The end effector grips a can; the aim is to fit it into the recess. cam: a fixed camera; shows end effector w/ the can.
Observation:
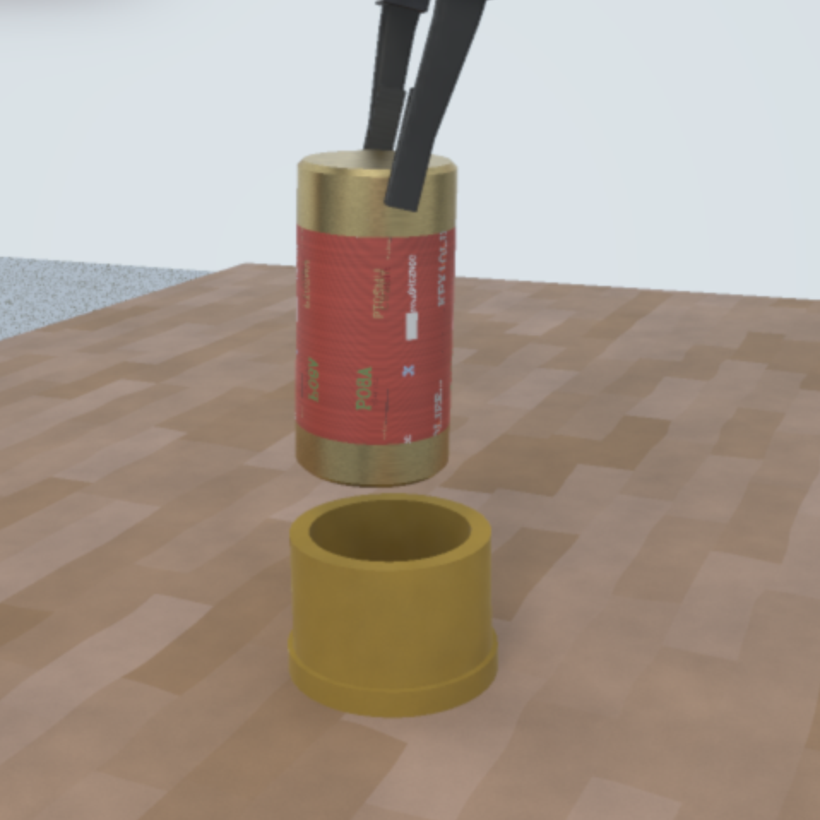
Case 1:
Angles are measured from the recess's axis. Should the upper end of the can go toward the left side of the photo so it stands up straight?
Yes
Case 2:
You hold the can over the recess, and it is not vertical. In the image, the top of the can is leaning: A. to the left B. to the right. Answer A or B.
B
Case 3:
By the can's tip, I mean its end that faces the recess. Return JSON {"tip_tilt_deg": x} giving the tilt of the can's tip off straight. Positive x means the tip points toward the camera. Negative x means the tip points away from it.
{"tip_tilt_deg": -2}
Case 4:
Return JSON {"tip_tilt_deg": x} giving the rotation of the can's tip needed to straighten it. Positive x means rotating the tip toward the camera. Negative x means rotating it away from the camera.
{"tip_tilt_deg": 2}
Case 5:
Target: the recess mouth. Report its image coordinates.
(389, 528)
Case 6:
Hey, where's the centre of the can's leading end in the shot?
(371, 461)
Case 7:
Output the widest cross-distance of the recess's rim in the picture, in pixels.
162 px
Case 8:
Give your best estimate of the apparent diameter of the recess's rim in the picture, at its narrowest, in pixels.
62 px
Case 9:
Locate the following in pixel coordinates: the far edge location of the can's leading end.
(371, 436)
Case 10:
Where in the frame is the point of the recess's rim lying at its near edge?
(391, 561)
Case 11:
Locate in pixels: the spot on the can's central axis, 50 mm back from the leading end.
(374, 318)
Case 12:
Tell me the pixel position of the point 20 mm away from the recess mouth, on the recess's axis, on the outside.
(388, 473)
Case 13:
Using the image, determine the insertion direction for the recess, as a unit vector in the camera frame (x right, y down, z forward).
[0.03, 0.98, 0.18]
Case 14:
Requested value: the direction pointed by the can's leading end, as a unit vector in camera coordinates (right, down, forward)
[-0.01, 0.98, 0.22]
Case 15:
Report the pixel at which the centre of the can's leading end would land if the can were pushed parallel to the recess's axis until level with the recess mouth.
(373, 530)
